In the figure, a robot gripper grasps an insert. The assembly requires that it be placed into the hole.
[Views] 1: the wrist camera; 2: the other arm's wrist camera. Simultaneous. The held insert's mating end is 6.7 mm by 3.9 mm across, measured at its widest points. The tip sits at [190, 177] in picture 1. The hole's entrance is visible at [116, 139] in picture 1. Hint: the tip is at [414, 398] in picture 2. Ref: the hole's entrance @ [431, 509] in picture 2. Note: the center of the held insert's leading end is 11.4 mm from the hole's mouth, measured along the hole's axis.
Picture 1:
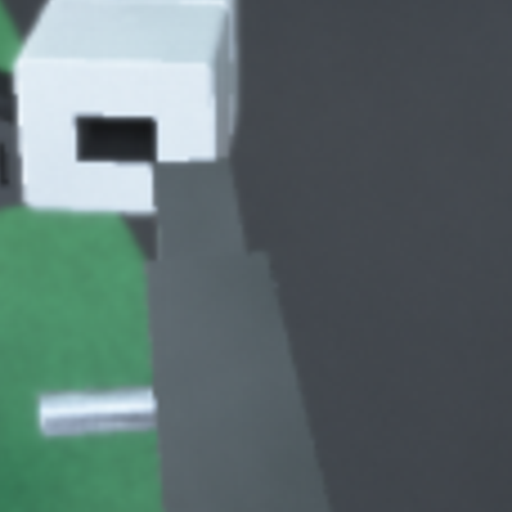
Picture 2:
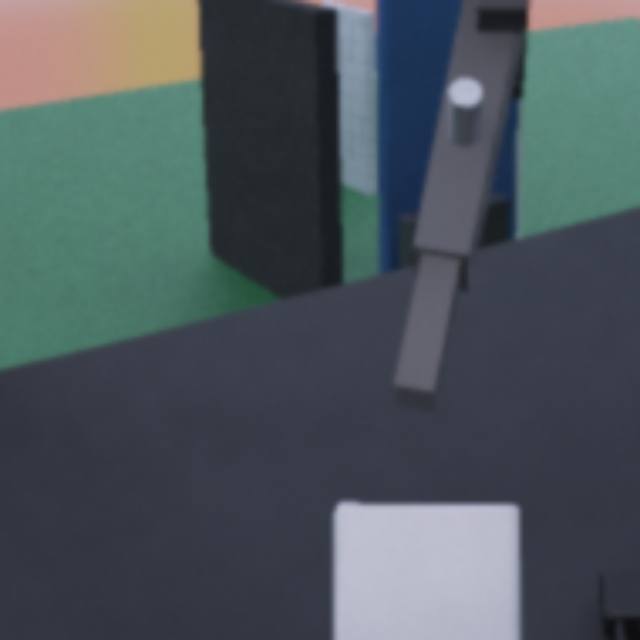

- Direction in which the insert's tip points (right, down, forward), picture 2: [-0.17, 0.85, -0.49]
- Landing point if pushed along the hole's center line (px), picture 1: [204, 122]
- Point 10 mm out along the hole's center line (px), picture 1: [98, 188]

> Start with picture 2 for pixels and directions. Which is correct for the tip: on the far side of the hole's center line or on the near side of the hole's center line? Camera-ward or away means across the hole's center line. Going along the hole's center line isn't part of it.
Far side
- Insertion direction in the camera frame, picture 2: [0.00, 0.95, -0.32]

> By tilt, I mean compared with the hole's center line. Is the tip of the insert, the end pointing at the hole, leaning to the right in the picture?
No

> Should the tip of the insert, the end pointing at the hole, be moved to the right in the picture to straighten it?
Yes
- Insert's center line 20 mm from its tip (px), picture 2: [451, 221]
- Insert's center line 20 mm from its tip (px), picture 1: [214, 331]
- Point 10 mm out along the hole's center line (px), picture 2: [432, 402]
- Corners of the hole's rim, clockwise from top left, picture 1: [74, 114], [155, 117], [157, 164], [77, 161]
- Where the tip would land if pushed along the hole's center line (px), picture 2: [413, 512]

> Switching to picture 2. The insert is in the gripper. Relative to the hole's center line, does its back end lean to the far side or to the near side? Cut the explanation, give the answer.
Far side

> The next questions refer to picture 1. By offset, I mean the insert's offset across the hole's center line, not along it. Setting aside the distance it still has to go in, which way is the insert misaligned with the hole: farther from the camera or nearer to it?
Nearer

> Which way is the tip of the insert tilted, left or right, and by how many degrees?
Left, 13 degrees

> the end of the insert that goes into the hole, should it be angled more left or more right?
right
